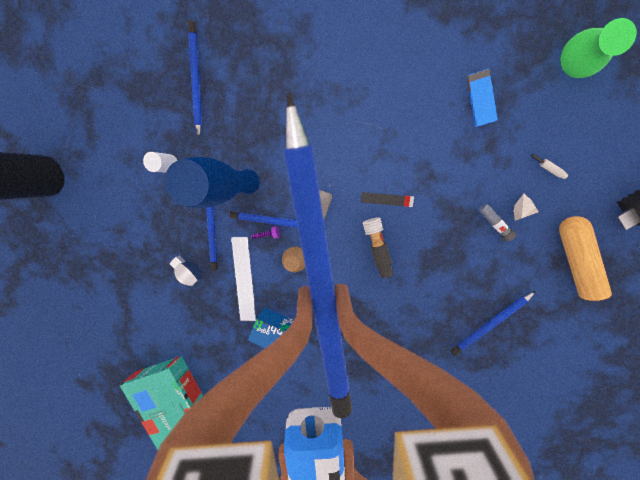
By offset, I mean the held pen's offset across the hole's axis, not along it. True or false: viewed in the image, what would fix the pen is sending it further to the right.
False
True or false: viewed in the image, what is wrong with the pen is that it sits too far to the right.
True
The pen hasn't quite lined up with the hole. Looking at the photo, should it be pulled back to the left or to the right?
It should be pulled back to the left.
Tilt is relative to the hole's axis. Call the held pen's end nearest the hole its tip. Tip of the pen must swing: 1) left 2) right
1
